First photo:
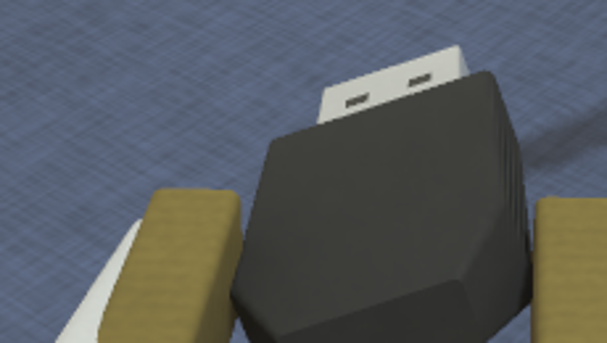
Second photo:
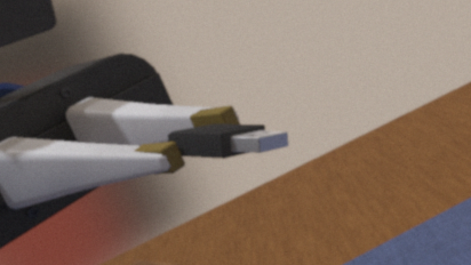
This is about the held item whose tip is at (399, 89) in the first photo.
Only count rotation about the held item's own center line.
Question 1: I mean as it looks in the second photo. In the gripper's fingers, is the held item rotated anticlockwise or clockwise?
Clockwise
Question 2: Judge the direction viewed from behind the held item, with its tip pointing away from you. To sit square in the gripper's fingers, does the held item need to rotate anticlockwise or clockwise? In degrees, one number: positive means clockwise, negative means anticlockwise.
+20
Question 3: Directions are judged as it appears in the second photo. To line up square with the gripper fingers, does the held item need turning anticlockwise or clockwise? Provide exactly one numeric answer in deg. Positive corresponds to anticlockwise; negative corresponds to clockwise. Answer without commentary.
+20
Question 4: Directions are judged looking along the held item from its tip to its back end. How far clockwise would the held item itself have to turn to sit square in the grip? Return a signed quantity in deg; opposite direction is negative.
-20
